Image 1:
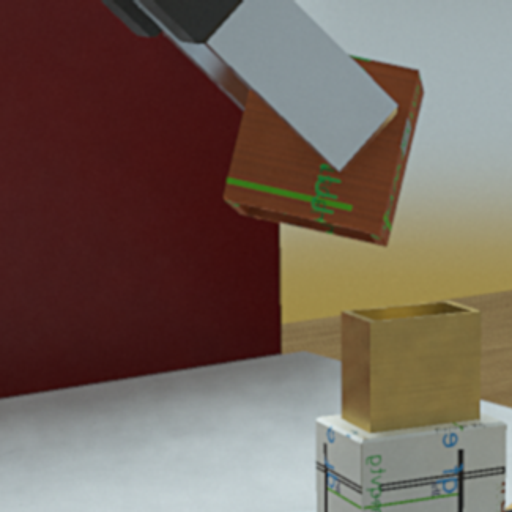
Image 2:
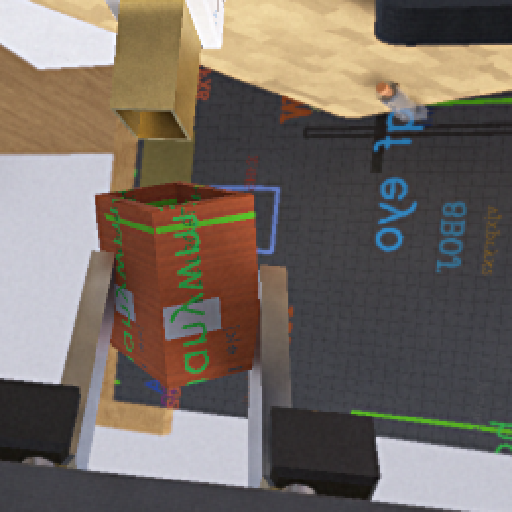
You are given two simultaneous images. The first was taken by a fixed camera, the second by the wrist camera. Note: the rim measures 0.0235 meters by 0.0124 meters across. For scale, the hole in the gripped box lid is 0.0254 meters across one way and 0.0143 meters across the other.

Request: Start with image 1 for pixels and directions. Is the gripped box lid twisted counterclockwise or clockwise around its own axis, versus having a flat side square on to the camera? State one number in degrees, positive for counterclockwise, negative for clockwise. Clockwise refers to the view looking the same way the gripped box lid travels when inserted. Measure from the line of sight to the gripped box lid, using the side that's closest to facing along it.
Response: -9

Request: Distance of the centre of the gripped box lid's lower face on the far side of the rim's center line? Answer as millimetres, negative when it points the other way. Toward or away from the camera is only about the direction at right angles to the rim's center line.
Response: -1

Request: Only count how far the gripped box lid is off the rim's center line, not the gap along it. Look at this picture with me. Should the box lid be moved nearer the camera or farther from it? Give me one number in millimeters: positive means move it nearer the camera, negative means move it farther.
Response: -1 mm

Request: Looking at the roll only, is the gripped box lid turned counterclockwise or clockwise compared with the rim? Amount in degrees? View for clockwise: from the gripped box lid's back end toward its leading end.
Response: 33° clockwise

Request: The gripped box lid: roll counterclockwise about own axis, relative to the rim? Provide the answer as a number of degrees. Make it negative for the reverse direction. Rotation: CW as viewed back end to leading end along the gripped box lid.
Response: -33

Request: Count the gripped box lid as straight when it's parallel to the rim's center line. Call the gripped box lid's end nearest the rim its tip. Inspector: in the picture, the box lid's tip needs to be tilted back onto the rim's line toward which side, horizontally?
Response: Right

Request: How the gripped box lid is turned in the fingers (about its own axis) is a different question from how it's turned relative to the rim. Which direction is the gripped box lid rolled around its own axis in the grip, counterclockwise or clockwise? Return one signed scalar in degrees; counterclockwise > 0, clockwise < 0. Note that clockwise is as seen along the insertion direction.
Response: -26

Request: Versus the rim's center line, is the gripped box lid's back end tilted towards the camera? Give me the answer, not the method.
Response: no

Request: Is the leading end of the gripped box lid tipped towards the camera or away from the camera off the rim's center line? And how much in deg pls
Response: 15° towards
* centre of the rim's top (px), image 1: [411, 311]
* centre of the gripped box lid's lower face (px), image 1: [306, 223]
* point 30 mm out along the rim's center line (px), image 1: [411, 151]
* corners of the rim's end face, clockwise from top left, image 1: [340, 311], [449, 300], [481, 311], [370, 322]
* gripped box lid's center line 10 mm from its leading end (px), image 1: [319, 171]
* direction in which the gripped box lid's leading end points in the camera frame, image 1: [-0.23, 0.97, -0.03]
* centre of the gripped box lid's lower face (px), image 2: [167, 194]
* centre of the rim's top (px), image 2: [153, 125]
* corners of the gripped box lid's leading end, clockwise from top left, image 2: [93, 194], [180, 181], [253, 193], [151, 210]
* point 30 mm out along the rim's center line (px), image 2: [139, 272]
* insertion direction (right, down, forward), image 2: [0.09, -1.00, -0.01]
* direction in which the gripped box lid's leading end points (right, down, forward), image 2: [-0.11, -0.95, -0.29]
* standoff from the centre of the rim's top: 17 mm
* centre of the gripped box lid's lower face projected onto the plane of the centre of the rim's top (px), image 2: [176, 100]
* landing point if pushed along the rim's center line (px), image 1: [307, 312]

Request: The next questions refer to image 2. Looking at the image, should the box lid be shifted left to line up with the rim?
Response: Yes

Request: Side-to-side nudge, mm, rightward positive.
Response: -4 mm
